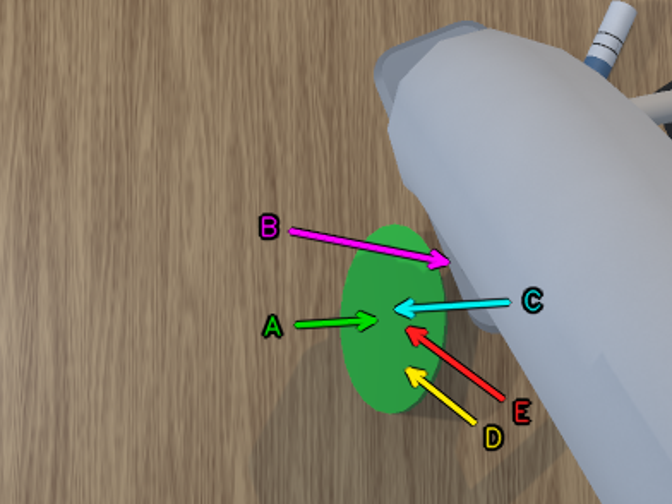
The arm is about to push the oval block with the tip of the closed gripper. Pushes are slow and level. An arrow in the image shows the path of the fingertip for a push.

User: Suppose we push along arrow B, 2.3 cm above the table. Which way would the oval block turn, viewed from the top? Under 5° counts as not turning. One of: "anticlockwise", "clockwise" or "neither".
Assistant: clockwise
